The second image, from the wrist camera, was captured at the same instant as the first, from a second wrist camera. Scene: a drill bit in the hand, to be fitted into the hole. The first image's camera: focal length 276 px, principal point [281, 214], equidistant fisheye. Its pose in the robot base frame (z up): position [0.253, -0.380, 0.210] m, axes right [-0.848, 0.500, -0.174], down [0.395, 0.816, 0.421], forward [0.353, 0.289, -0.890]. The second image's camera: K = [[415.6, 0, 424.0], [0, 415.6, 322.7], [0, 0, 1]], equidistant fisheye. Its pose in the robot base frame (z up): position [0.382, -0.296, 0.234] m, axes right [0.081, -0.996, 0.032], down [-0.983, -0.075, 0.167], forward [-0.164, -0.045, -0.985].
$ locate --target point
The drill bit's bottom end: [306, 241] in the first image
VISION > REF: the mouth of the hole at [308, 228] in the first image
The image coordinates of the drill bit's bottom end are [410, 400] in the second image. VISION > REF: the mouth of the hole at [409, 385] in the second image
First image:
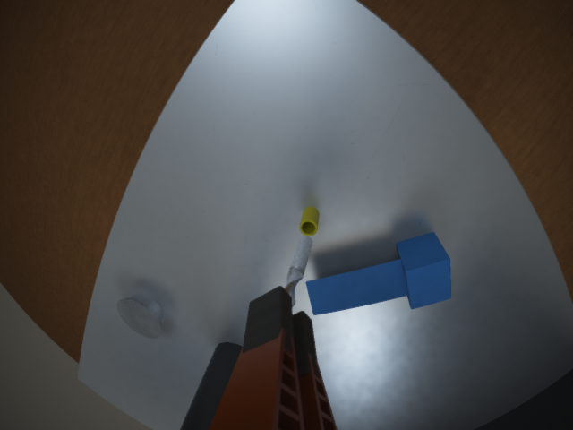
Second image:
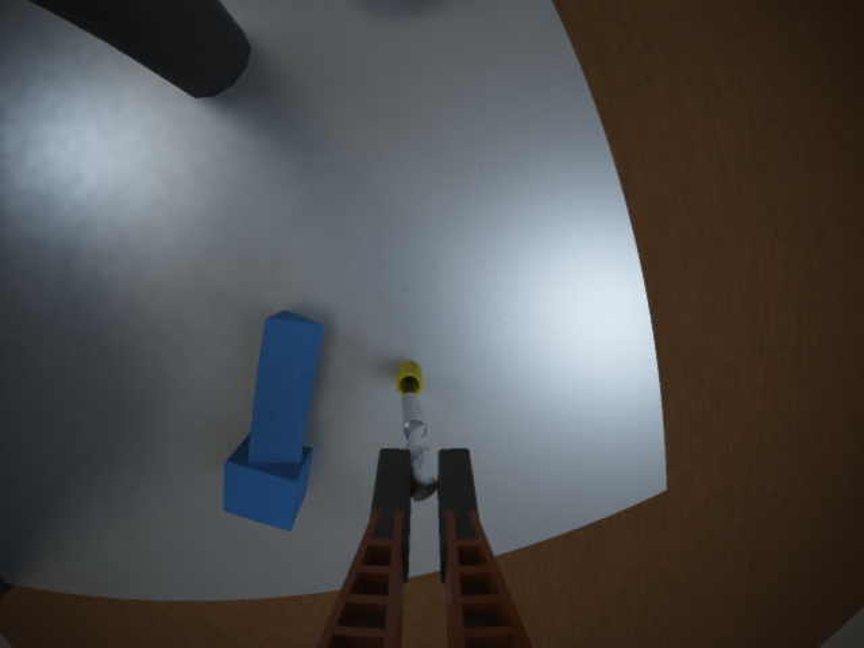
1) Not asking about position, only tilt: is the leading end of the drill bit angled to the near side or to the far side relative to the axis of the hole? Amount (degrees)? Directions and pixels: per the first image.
far side, 1°
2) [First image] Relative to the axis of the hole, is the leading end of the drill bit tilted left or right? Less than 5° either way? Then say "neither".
neither
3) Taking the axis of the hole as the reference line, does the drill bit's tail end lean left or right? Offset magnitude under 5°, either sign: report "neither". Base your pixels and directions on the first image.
neither
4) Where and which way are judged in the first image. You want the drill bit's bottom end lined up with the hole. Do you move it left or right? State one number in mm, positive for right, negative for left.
0
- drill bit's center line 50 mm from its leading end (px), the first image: [292, 285]
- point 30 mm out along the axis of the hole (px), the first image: [304, 249]
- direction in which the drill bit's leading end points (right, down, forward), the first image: [0.23, -0.39, 0.89]
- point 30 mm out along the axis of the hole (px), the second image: [409, 405]
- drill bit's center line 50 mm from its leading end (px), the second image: [417, 443]
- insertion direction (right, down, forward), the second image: [-0.03, -0.17, 0.99]
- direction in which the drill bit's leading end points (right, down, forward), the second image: [-0.09, -0.13, 0.99]
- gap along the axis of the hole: 21 mm
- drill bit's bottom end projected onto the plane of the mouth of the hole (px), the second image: [410, 387]
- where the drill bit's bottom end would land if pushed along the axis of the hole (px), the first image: [309, 227]
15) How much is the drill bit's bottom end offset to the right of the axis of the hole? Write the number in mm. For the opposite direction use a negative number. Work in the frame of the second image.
0
